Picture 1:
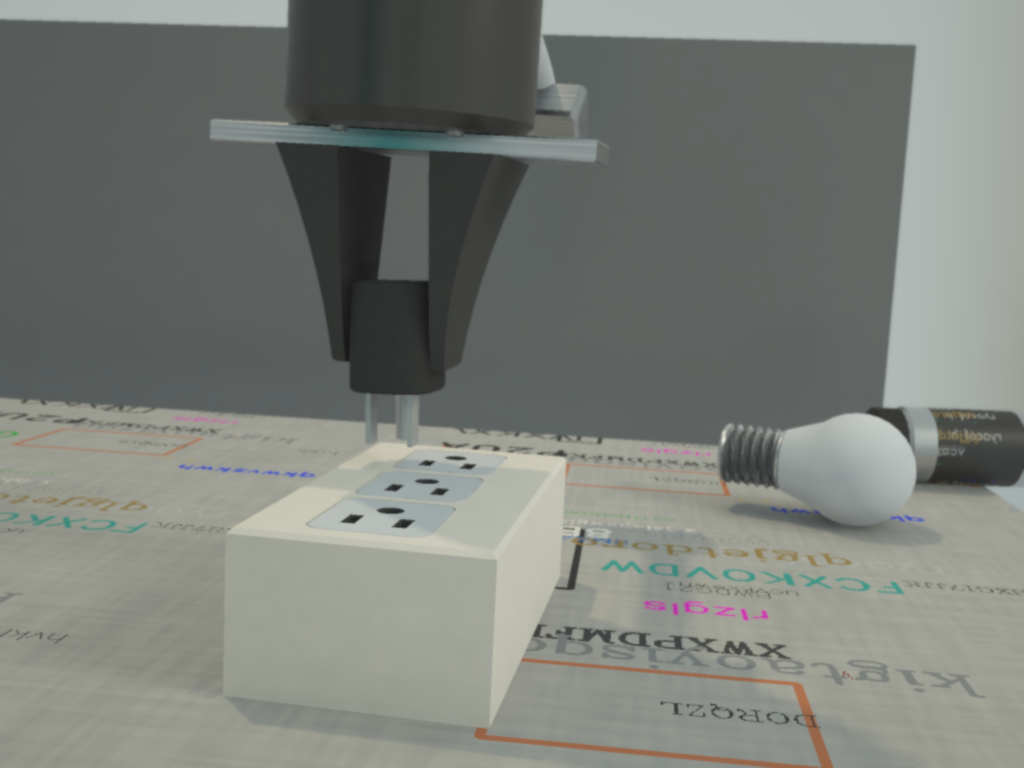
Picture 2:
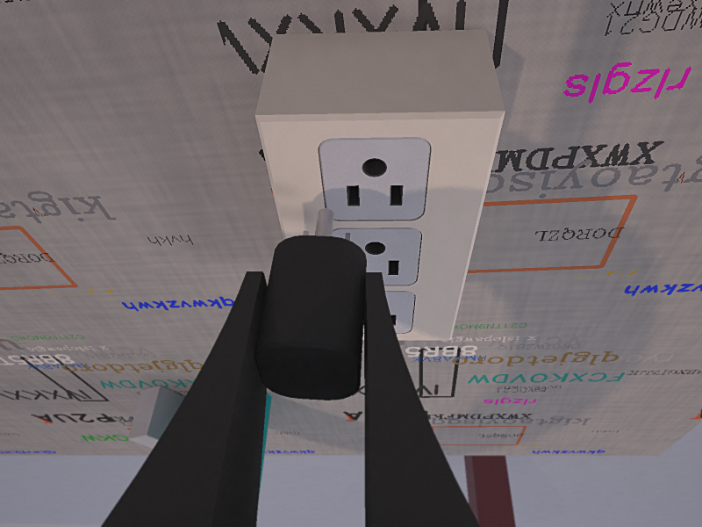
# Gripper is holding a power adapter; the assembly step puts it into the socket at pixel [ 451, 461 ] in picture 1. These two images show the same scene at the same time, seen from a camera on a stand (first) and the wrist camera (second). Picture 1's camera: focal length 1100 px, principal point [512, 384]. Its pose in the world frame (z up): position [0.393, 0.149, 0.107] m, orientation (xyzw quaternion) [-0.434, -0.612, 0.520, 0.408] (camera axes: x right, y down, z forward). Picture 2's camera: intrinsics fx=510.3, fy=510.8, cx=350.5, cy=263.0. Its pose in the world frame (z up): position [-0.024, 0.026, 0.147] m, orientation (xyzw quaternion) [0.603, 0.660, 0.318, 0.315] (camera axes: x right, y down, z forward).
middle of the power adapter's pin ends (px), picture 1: [397, 442]
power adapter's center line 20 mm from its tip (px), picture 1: [398, 375]
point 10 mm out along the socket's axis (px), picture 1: [452, 429]
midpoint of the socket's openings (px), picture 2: [374, 183]
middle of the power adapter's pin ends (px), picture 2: [326, 226]
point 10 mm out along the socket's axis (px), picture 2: [374, 208]
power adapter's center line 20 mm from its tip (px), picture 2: [320, 280]
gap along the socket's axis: 7 mm
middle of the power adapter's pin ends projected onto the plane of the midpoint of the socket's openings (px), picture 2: [328, 209]
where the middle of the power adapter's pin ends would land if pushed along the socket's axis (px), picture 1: [396, 464]
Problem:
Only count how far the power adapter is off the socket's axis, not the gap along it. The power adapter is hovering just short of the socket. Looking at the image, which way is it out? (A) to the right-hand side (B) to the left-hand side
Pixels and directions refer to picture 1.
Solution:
B
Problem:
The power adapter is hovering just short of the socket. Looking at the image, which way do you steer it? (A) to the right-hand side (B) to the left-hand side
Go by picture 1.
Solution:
A
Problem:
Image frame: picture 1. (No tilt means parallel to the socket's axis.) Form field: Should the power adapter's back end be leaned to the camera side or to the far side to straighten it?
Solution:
The back end should be leaned 2° to the camera side.
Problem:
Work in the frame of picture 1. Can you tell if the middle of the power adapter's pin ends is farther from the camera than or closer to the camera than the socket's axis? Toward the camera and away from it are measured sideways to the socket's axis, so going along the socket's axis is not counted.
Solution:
closer
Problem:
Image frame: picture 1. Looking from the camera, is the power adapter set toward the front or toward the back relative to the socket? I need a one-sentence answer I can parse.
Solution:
It is set toward the front.
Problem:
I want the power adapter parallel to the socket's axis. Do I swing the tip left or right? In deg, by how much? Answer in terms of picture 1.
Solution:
1° left
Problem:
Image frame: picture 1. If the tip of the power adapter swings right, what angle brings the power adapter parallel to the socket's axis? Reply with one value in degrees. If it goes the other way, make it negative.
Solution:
-1
